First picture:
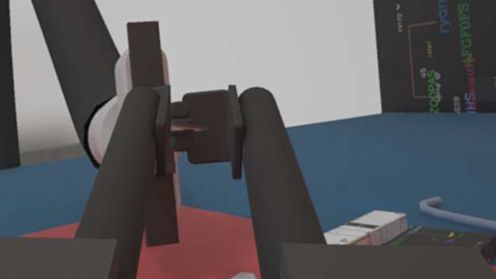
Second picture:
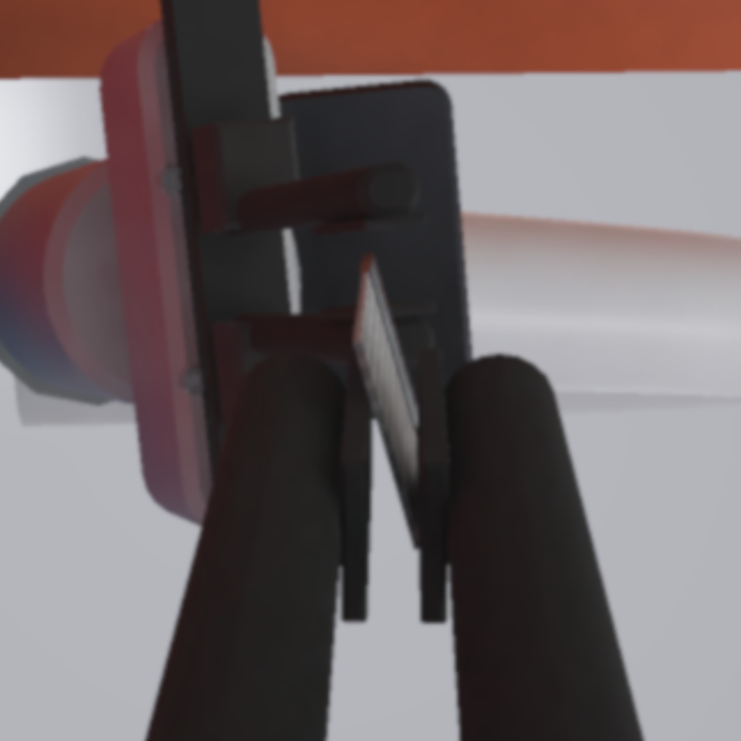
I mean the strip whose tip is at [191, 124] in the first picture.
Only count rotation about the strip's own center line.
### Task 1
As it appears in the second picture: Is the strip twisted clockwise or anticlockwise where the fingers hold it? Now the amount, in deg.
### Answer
16 degrees anticlockwise
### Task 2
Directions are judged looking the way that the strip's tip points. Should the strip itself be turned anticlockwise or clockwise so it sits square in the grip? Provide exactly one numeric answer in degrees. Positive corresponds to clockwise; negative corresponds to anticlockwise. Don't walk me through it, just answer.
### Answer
16
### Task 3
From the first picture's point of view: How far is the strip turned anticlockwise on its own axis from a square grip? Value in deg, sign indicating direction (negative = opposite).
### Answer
-16
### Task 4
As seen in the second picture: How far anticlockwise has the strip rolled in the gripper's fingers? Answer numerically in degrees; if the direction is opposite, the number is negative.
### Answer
16
